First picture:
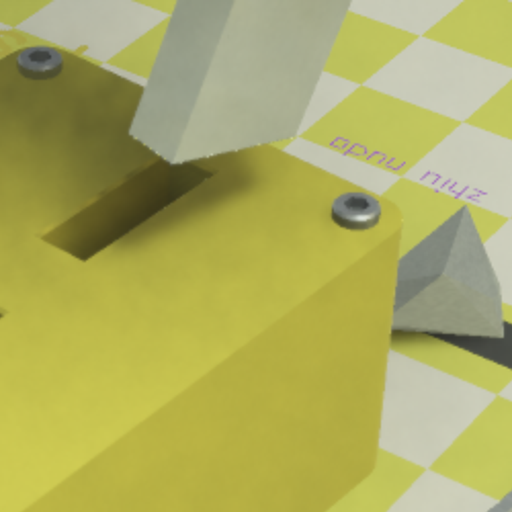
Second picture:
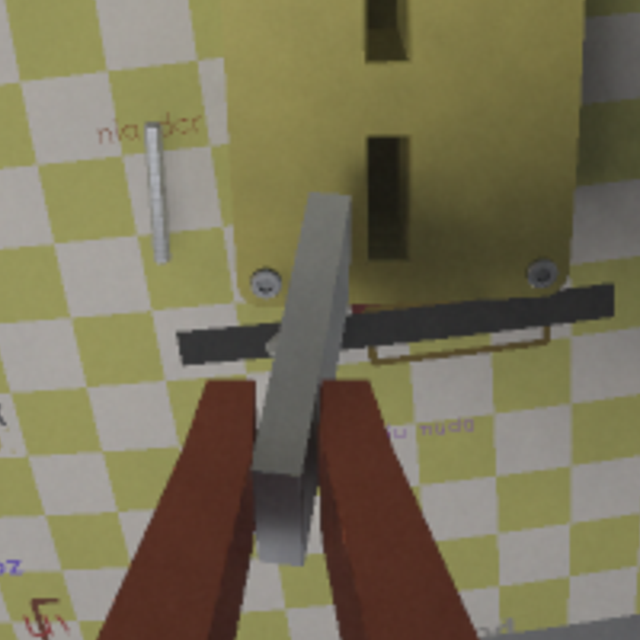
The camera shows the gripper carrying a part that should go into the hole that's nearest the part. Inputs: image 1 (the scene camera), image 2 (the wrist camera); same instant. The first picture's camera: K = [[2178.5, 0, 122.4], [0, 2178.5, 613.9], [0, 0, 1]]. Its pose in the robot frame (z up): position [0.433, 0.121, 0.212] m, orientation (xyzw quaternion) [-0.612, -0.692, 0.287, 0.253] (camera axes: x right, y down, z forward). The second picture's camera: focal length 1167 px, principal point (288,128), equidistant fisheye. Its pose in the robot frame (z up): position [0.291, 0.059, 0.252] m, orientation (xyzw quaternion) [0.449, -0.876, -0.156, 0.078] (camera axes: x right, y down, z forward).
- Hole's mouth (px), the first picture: (128,202)
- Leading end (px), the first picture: (213,136)
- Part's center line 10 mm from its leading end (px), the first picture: (244,58)
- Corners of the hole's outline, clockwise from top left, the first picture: (38,235), (169,149), (214,171), (84,258)
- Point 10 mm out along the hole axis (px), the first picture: (128,131)
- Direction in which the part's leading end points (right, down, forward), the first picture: [-0.32, 0.75, 0.58]
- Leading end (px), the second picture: (330,245)
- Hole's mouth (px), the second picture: (388,200)
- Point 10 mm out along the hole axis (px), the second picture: (392,223)
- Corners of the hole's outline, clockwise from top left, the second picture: (367,137), (408,136), (407,259), (368,260)
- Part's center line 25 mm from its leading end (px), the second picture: (309,355)
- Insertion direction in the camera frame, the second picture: [0.00, -0.34, 0.94]
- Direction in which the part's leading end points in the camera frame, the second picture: [0.15, -0.61, 0.77]
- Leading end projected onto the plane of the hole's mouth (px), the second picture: (327,214)
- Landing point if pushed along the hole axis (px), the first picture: (210,227)
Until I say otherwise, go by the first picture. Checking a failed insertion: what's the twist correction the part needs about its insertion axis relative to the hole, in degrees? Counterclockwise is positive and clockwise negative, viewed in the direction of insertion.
2°
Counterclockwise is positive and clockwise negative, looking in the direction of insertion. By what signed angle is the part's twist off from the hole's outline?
-2°
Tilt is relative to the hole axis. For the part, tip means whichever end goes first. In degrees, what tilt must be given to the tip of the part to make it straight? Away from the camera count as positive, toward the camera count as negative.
+8°
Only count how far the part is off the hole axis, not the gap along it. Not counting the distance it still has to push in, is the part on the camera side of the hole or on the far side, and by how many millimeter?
On the camera side, 5.1 mm.
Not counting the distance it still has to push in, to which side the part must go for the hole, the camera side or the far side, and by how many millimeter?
To the far side, 5.1 mm.
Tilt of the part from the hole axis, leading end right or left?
Left
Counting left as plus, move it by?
10.0 mm
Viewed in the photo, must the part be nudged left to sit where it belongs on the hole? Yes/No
Yes
